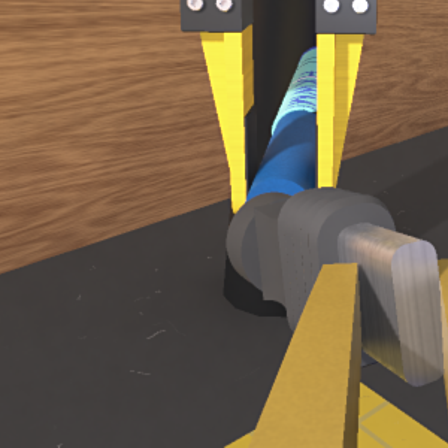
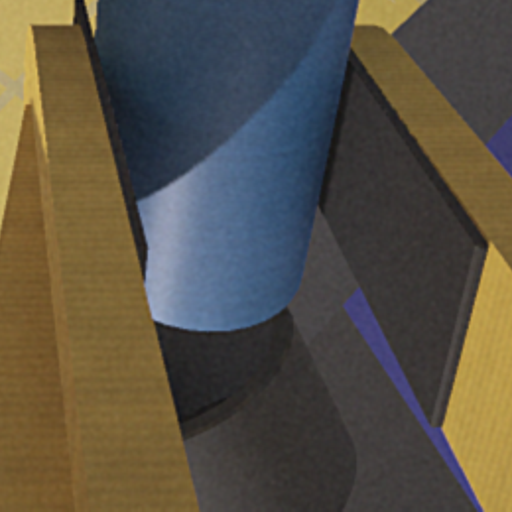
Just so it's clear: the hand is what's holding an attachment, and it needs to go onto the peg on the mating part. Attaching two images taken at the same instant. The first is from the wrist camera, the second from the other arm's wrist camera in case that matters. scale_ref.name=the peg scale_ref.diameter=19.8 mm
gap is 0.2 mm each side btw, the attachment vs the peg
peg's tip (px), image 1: (278, 210)
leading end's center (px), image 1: (270, 237)
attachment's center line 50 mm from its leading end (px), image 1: (347, 276)
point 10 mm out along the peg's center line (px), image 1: (273, 228)
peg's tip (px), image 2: (189, 243)
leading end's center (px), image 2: (174, 357)
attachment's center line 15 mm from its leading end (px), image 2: (239, 487)
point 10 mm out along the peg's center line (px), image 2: (179, 322)
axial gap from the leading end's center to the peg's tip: 14.6 mm
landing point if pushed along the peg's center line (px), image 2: (189, 243)
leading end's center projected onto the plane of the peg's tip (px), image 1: (278, 210)

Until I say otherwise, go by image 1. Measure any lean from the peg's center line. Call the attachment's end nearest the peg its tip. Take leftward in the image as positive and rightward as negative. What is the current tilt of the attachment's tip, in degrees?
20°

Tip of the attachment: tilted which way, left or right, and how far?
20° to the left

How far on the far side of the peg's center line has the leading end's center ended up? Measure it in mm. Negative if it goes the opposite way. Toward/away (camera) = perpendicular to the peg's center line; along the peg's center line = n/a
0.0

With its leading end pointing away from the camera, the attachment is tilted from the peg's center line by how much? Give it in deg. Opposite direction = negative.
28

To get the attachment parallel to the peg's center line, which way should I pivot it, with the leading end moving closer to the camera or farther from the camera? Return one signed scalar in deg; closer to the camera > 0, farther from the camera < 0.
28

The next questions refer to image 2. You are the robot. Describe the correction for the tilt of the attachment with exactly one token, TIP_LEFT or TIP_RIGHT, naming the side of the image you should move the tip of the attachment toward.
TIP_RIGHT

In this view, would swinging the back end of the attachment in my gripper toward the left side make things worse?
No
